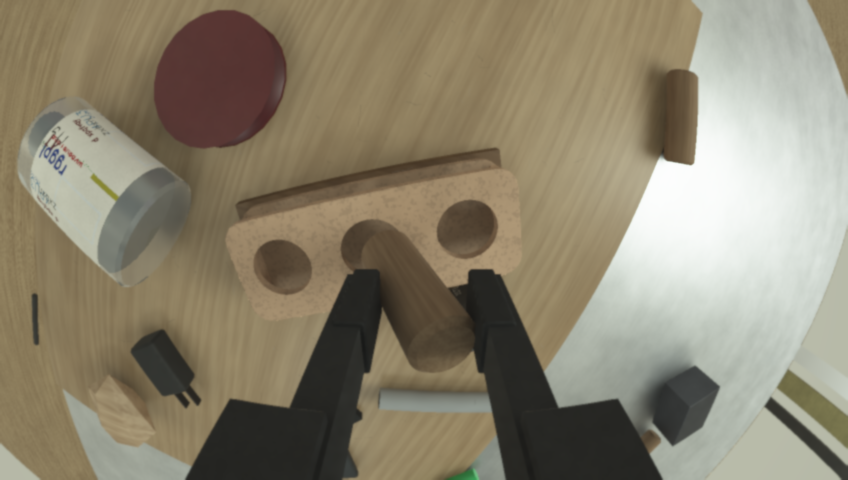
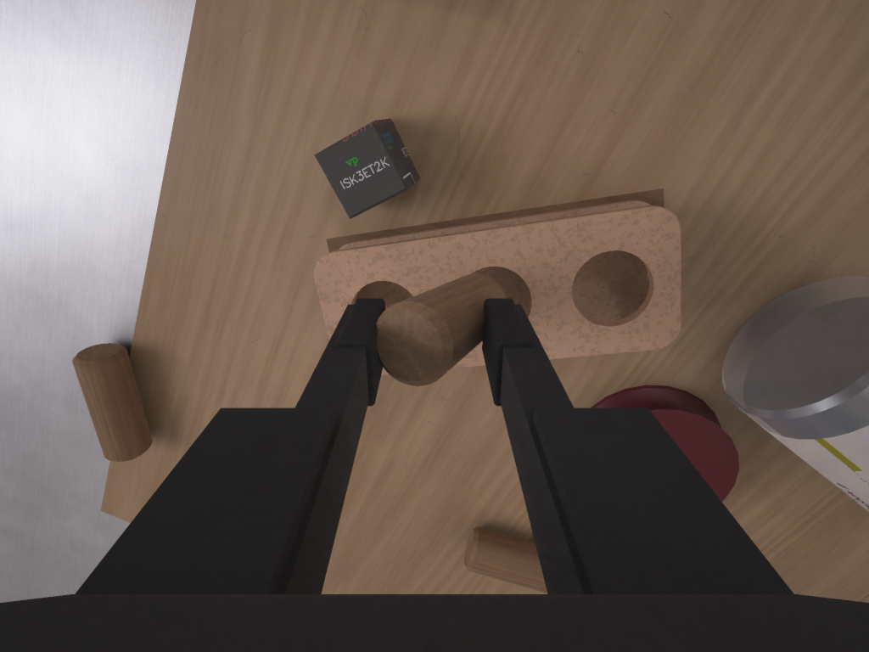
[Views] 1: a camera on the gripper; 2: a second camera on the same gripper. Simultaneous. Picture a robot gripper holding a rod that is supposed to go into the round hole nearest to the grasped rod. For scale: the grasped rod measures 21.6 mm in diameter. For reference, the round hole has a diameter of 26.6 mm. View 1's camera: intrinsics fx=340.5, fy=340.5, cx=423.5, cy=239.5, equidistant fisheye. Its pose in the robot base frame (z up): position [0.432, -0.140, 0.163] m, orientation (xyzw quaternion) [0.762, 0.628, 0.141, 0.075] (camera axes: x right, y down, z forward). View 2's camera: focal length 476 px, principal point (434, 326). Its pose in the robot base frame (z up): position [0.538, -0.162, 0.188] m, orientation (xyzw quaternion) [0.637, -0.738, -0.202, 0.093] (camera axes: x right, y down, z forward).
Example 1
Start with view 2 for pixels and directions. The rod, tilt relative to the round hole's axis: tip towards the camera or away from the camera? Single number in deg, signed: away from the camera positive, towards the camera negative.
4
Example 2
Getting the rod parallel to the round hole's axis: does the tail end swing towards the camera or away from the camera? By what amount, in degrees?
away, 4°
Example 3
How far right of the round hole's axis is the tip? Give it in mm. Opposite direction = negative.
-5.4
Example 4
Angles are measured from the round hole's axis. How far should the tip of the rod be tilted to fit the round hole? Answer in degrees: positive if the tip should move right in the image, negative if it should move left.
-14°
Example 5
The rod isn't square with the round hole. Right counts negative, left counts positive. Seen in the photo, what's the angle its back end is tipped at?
14°
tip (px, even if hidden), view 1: (386, 252)
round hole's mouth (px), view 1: (372, 249)
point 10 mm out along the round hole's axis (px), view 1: (372, 260)
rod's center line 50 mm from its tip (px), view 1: (435, 332)
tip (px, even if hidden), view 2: (478, 303)
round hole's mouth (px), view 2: (493, 303)
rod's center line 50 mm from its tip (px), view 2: (421, 338)
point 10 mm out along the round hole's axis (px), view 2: (493, 311)
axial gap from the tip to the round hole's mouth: 2.4 mm
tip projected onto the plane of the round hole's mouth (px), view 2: (478, 301)
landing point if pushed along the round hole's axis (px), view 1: (385, 249)
